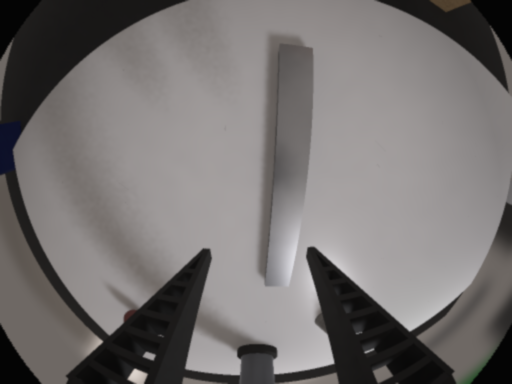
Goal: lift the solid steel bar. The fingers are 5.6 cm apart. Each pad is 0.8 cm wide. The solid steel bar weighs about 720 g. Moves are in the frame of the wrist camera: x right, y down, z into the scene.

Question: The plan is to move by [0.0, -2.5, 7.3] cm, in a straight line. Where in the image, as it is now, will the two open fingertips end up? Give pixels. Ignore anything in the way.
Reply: [229, 203] and [287, 202]

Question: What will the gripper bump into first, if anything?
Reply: The solid steel bar
